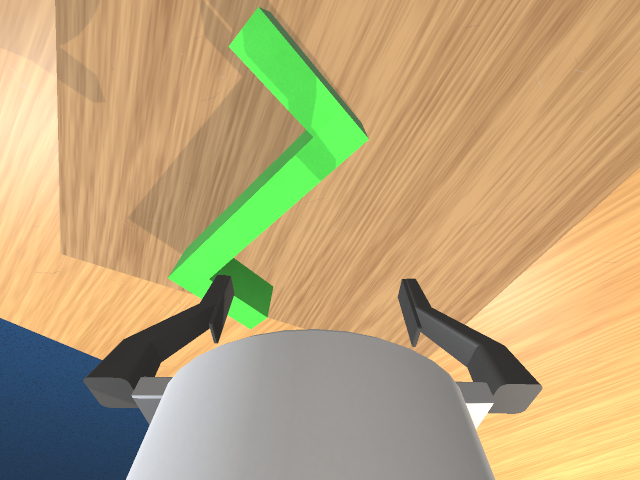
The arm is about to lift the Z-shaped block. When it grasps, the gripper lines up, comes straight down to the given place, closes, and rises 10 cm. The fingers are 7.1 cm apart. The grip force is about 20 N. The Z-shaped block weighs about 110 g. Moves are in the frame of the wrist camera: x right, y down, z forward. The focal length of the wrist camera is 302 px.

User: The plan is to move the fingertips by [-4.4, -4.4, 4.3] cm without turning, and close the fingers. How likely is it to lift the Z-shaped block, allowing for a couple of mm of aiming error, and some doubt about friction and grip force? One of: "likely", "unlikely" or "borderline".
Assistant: likely

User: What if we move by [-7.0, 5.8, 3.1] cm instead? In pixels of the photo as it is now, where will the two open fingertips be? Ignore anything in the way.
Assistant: [117, 385] and [252, 387]

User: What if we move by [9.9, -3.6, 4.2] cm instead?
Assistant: [429, 209] and [555, 212]
